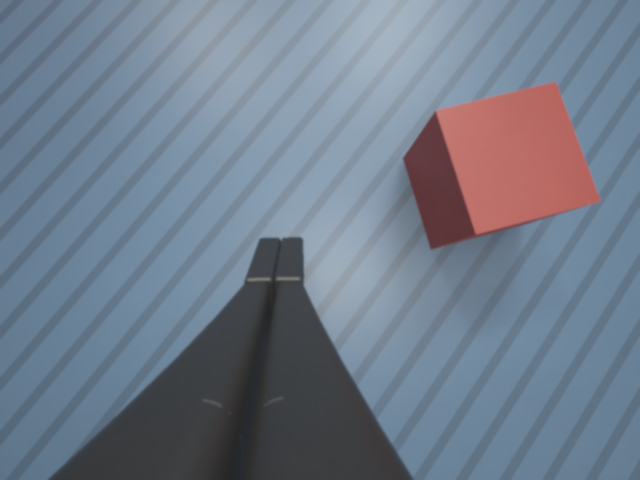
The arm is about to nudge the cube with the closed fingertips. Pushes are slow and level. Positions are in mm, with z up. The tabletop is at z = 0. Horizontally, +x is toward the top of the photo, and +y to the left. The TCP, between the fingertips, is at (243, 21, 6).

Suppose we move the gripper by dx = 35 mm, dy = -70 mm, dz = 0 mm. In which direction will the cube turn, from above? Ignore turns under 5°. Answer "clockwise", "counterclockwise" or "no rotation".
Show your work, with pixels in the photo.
The push goes from (282, 257) to (467, 167).
In the photo, it goes mostly right.
The center of mass is at (485, 176). Projected to the push's height, it's at (468, 187).
The push's line passes above the center of mass.
Pushing right, above the center of mass, turns it clockwise.
Answer: clockwise
